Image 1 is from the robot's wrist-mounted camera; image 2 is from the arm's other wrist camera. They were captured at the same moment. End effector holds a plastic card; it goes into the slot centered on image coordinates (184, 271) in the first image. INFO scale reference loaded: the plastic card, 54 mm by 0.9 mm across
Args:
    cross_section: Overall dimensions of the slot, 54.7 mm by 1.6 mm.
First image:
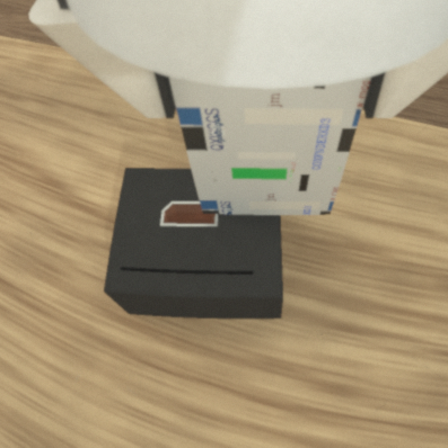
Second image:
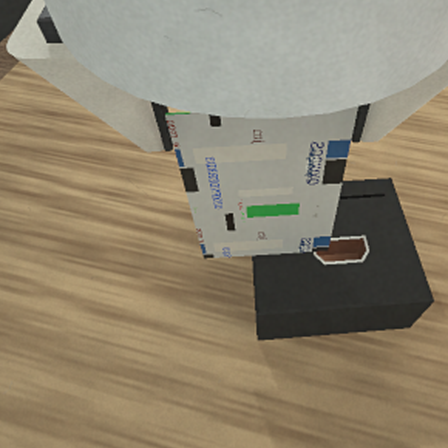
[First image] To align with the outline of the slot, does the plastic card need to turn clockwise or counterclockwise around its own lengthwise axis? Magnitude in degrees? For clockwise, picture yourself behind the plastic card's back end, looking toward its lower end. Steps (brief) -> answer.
Across its lower end, its midline runs from (206, 212) to (326, 213)
Matched to the slot, that would run from (206, 213) to (326, 212)
So it's rolled about 1° clockwise
=> Counterclockwise, 1 degree
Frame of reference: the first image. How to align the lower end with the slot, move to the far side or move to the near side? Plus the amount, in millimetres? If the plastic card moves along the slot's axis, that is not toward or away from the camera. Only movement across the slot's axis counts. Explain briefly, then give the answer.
The first image: lower end at (266, 214), slot at (184, 271)
The second image: lower end at (266, 253), slot at (329, 198)
Let g be the gap along the axis, d the offset away from the first image's camera, and s the offset to the right in the first image
s ≈ 38.0 mm
In the first image it looks 6.4 mm out along the axis: 0.38 g + 0.89 d - 0.26 s = 6.4
In the second image it looks -30.0 mm out along the axis: 0.55 g - 0.69 d - 0.47 s = -30.0
Solving: g = 0.6 mm, d = 18.0 mm
=> Near side, 18.0 mm
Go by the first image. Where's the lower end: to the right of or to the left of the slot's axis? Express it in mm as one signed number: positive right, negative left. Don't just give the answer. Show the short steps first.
Lower end at (266, 214), slot at (184, 271)
Gap along the axis ≈ 0.6 mm
Pushed straight in, it lands at (266, 214)
Its miss has a component of 92.4 px right
Scale that way ≈ 2.43 px/mm
Offset = 92.4 / 2.43 = 38.0 mm
=> 38.0
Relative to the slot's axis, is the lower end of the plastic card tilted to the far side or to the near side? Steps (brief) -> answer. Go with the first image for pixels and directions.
If it were straight, the plastic card would be seen about 27° from end-on
It's seen about 25° from end-on
Its back end leans 27 - 25 = 2° to the near side, so its lower end points to the far side
=> Far side
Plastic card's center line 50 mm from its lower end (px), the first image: (268, 148)
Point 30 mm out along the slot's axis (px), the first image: (169, 242)
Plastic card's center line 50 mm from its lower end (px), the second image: (264, 185)
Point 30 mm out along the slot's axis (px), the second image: (338, 160)
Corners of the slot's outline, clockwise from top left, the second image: (274, 200), (383, 193), (384, 196), (275, 203)
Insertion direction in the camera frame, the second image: [0.00, 0.66, 0.76]
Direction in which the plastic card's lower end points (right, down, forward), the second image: [0.02, 0.68, 0.73]
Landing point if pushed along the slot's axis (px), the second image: (266, 254)
